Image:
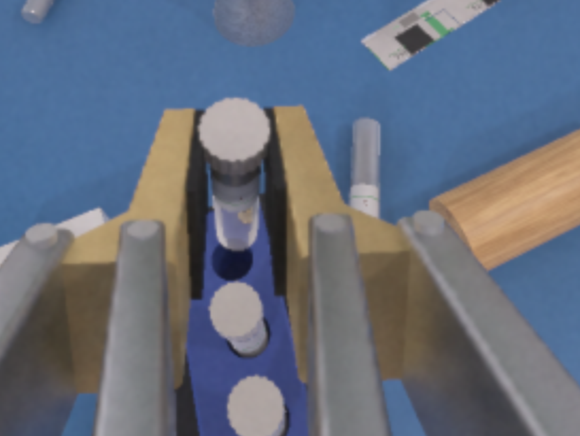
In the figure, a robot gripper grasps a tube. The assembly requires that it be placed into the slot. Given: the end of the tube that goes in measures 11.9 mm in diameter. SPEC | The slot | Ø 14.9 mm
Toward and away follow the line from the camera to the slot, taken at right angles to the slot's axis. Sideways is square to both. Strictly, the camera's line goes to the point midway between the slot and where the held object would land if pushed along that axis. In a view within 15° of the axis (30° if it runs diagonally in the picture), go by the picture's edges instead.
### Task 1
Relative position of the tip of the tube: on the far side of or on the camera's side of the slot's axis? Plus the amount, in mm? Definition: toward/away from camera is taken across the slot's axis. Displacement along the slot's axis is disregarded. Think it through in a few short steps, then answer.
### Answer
Lower end at (236, 230), slot at (232, 259)
Gap along the axis ≈ 44.4 mm
Pushed straight in, it lands at (251, 273)
Its miss has a component of 21.1 px towards the camera
Scale that way ≈ 2.89 px/mm
Offset = 21.1 / 2.89 = 7.3 mm
=> camera's side, 7.3 mm
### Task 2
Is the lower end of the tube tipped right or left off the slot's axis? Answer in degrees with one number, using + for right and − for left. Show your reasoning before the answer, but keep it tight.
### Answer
Lower end at (236, 230)
50 mm back along its center line: (235, 155)
If it were straight, that would be at (211, 156)
The difference has a component of 22.5 px right
At about 4.48 px/mm, that's 22.5 / 4.48 = 5.0 mm
Its tail end leans asin(5.0 / 50) = 6° that way, so its lower end points left
=> -6
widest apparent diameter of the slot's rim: 44 px
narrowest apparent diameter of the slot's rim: 41 px
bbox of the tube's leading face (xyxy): [218, 212, 255, 249]
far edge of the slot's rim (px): (225, 239)
